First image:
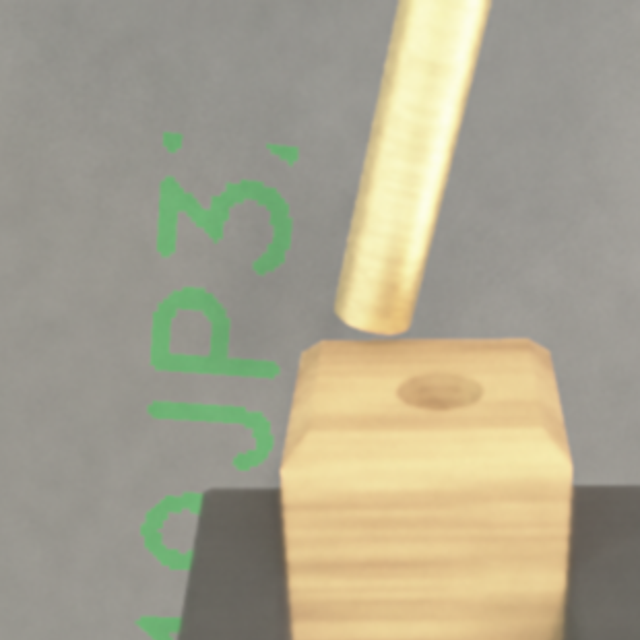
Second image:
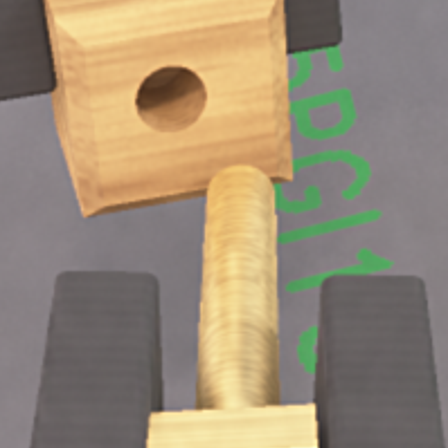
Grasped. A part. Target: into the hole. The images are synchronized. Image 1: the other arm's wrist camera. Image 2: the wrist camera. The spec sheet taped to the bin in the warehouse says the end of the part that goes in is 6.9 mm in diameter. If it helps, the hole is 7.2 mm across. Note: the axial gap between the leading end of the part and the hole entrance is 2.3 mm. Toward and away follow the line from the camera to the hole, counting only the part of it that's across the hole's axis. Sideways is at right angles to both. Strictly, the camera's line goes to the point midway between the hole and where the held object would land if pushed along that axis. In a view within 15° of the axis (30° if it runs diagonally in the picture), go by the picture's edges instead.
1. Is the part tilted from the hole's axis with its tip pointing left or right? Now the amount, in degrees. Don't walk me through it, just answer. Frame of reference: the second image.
Right, 12 degrees

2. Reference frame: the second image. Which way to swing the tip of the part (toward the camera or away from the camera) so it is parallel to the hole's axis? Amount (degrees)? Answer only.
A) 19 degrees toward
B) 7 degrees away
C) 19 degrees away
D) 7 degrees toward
D

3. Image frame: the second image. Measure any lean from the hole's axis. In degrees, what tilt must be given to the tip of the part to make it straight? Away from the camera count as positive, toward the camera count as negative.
-7°

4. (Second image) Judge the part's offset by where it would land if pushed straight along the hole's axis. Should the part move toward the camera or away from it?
toward

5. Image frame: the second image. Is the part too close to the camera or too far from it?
Too far
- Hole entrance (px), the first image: (440, 391)
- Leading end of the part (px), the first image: (372, 314)
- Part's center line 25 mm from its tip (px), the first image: (439, 26)
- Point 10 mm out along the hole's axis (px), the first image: (440, 274)
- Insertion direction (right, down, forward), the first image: [0.01, 0.84, 0.54]
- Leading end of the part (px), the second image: (240, 195)
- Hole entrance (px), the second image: (171, 99)
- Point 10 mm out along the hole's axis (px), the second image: (192, 144)
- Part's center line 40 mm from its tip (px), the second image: (237, 422)
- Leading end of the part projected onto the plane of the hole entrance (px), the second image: (235, 185)
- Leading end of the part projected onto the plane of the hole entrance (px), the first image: (373, 339)

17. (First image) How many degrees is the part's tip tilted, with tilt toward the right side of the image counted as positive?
-14°

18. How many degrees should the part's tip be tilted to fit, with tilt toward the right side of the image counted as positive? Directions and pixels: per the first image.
14°
